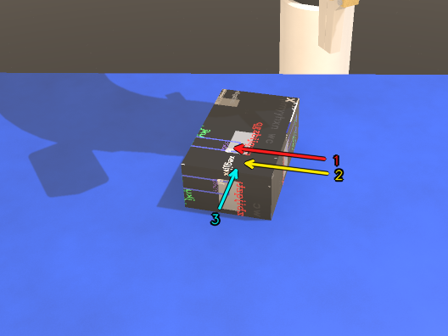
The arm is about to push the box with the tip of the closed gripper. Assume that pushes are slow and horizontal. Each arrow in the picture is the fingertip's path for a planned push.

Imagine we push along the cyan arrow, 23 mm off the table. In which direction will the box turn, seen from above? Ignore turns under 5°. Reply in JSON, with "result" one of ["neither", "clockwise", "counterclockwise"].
{"result": "neither"}
